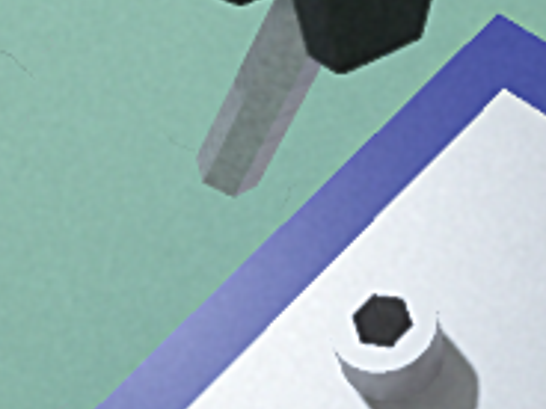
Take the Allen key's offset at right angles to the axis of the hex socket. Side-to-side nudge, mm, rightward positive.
9.7 mm

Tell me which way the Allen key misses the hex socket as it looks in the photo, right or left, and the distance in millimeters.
Left, 9.7 millimeters

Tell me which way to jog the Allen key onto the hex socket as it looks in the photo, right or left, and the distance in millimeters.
Right, 9.7 millimeters

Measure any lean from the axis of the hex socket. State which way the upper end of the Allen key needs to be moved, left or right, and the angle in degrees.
Left, 34 degrees

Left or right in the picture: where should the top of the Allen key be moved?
Left
